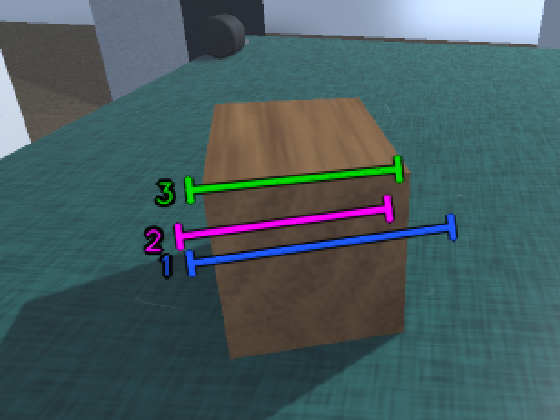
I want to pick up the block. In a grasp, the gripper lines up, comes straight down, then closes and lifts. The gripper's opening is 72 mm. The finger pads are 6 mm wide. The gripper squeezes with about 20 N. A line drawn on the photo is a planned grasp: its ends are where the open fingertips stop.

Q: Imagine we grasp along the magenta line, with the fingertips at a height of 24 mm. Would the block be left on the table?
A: No
